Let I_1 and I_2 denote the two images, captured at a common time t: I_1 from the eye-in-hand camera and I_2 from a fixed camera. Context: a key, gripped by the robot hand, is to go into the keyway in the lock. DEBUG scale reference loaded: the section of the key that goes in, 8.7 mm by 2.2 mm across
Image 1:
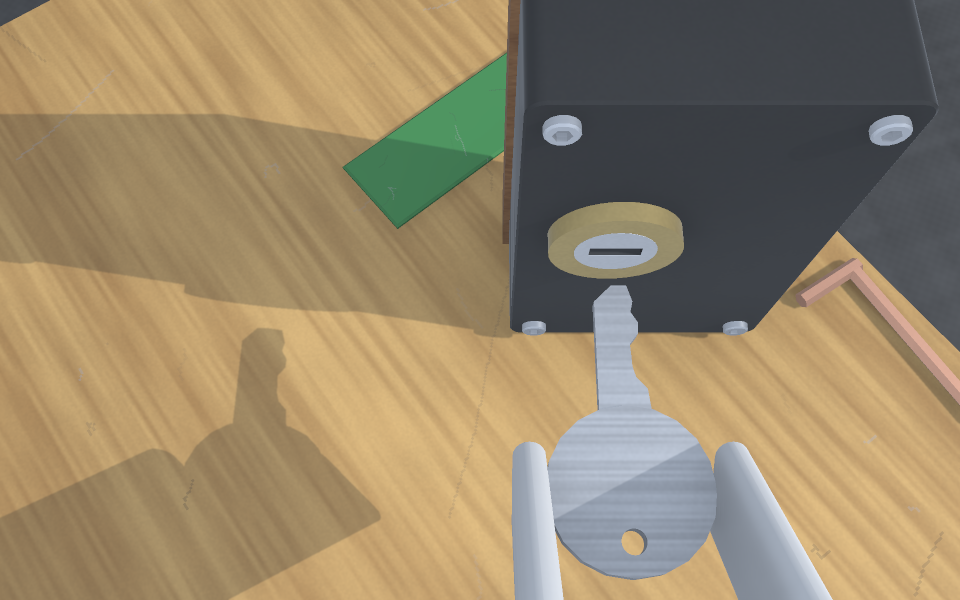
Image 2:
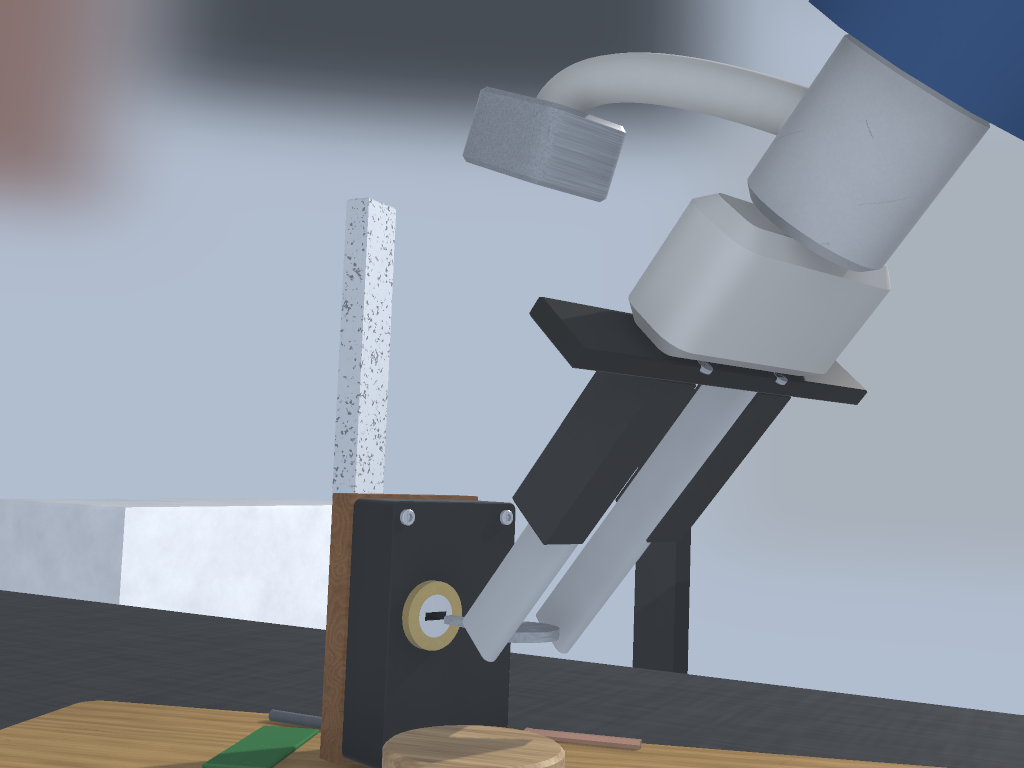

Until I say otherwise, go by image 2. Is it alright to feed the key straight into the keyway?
Yes. It's lined up and straight, so guide it straight in.
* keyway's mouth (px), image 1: x=615, y=251
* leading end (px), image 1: x=617, y=287
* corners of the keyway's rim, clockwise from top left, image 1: x=589, y=248, x=643, y=248, x=640, y=255, x=588, y=255
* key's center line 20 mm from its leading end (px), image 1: x=624, y=399
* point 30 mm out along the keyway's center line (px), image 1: x=625, y=417
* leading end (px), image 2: x=448, y=618
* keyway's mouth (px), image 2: x=435, y=616
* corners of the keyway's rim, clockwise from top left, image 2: x=425, y=612, x=446, y=611, x=445, y=619, x=425, y=620
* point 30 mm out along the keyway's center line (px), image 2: x=492, y=626
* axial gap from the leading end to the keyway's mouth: 6.9 mm
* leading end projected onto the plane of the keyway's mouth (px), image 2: x=435, y=616
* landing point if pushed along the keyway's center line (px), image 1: x=615, y=251
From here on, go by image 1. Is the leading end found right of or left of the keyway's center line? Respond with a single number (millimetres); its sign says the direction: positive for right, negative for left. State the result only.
0.0
